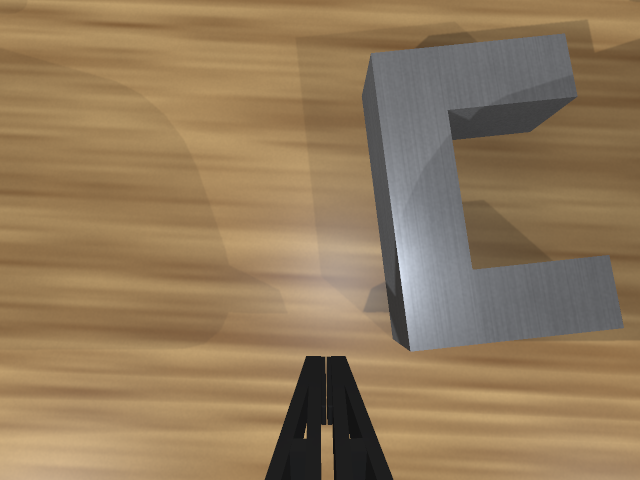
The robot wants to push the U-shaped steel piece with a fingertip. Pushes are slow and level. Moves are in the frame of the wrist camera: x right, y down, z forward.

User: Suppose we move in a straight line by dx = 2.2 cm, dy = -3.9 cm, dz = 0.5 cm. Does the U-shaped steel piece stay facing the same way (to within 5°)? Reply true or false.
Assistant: true
